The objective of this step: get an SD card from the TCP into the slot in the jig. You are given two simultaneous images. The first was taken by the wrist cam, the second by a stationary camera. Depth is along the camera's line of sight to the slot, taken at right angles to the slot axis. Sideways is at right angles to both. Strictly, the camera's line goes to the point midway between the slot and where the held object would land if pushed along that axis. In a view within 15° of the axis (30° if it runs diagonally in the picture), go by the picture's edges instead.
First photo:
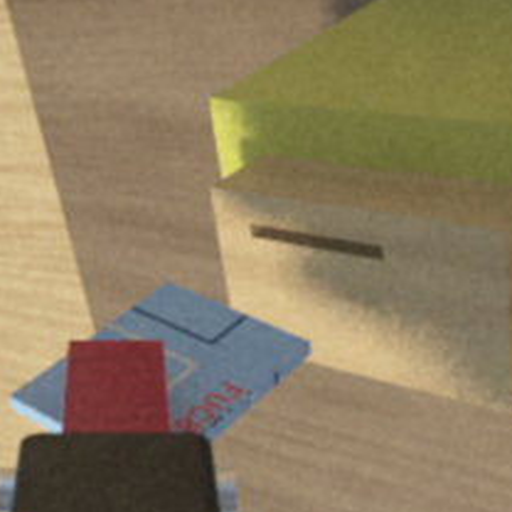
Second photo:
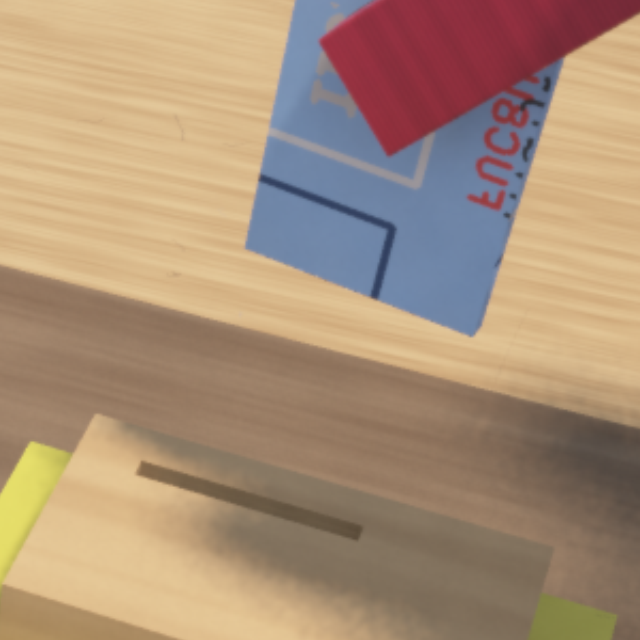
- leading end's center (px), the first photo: (237, 315)
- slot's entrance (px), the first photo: (313, 241)
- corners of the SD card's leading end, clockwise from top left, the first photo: (168, 280), (312, 340), (311, 353), (169, 292)
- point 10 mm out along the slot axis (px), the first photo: (276, 270)
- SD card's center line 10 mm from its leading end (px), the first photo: (192, 351)
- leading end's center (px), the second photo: (360, 288)
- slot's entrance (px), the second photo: (248, 500)
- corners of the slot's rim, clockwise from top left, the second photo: (141, 460), (363, 526), (358, 540), (134, 474)
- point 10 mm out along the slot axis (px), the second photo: (265, 425)
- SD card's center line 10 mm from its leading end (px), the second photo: (383, 198)
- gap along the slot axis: 0.0268 m
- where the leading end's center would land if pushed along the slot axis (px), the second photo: (306, 500)
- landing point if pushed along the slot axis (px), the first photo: (343, 231)

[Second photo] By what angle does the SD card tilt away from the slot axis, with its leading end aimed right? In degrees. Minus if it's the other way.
0.0

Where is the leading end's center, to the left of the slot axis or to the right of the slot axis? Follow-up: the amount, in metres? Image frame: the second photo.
right, 0.0059 m

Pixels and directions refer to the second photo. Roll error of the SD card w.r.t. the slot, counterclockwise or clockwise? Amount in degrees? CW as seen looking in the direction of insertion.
clockwise, 10.3 degrees

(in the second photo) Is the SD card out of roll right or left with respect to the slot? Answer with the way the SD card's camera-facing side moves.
left

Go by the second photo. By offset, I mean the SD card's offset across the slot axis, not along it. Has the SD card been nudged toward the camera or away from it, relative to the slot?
Away from it

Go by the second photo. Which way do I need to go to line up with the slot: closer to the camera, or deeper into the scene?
Closer to the camera.
